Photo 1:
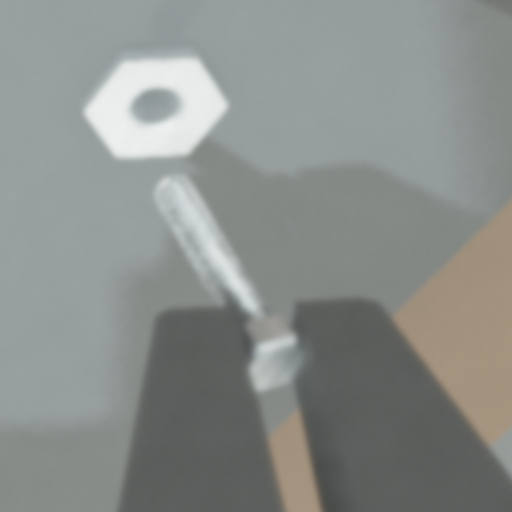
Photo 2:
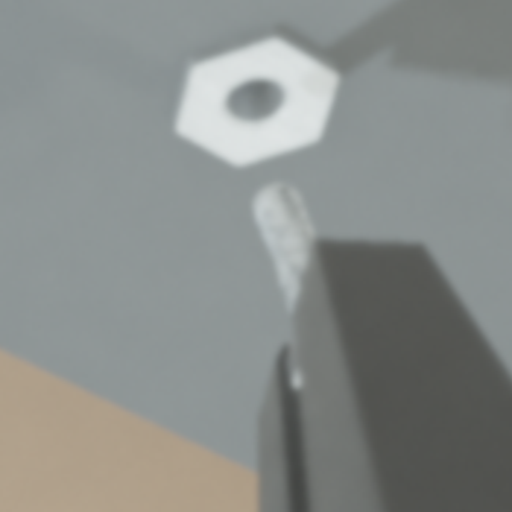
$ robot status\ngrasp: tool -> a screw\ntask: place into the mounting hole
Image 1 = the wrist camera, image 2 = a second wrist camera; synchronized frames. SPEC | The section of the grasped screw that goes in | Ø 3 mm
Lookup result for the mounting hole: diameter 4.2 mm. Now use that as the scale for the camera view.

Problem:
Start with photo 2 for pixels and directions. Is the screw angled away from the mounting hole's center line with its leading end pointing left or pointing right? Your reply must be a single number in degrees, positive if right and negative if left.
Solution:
-4.4

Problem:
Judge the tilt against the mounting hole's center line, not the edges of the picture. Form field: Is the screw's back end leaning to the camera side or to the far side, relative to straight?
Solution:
The back end leans 13.5° to the camera side.
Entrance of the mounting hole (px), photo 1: [156, 109]
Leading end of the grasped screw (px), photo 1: [171, 189]
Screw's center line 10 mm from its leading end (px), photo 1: [223, 277]
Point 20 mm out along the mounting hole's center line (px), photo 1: [191, 288]
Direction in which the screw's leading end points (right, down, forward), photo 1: [-0.29, -0.67, 0.69]
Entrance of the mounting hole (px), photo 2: [256, 103]
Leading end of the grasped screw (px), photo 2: [276, 202]
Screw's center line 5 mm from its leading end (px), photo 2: [291, 242]
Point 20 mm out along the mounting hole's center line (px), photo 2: [303, 320]
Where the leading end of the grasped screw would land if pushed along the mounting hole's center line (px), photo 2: [255, 104]
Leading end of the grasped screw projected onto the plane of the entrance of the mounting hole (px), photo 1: [155, 108]
